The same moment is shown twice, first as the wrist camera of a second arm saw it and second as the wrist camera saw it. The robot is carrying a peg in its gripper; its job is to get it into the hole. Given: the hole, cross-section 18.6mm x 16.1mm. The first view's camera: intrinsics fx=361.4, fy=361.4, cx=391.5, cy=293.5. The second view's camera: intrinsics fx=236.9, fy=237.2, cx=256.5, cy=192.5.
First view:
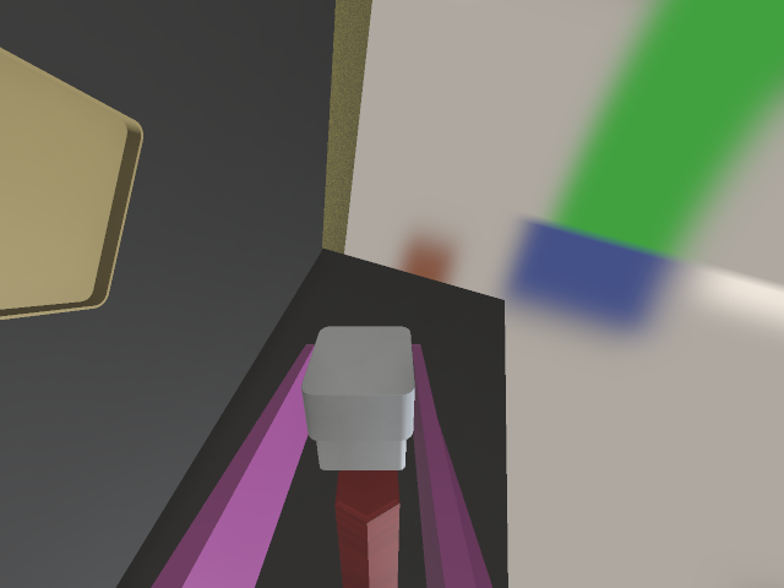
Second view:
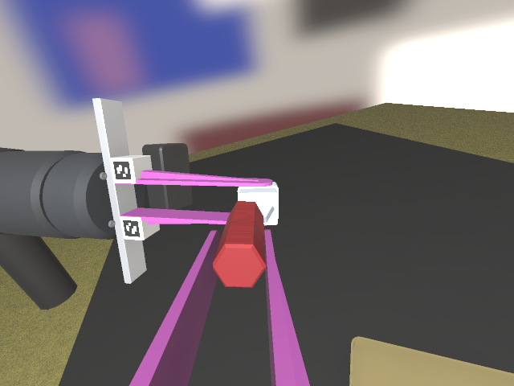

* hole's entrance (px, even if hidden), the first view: (365, 432)
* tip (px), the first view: (367, 484)
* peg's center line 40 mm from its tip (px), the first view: (370, 572)
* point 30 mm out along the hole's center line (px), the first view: (368, 506)
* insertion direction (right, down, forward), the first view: [0.00, -0.89, -0.45]
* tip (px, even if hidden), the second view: (246, 215)
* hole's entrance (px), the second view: (258, 209)
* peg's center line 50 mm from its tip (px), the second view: (238, 267)
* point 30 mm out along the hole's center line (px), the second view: (258, 230)
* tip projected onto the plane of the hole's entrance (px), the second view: (247, 208)
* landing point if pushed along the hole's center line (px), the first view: (366, 454)
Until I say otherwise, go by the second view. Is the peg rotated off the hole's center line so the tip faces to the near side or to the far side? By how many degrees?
near side, 0.5°
